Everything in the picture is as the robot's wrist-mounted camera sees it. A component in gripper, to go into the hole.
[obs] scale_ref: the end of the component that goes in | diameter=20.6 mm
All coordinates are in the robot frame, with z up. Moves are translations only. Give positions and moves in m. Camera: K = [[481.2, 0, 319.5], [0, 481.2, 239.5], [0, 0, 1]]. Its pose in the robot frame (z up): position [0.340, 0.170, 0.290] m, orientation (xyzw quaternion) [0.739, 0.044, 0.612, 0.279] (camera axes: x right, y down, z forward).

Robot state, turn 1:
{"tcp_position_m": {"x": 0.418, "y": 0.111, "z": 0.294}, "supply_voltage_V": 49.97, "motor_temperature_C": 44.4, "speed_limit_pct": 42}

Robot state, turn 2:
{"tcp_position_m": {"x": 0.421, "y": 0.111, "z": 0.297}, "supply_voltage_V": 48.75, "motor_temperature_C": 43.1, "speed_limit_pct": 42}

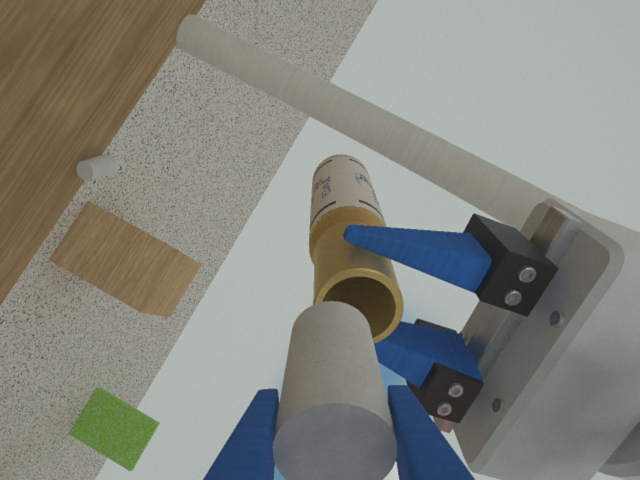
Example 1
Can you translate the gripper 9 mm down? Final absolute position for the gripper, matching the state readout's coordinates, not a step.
{"x": 0.421, "y": 0.111, "z": 0.288}
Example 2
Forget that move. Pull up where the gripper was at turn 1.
{"x": 0.418, "y": 0.111, "z": 0.294}
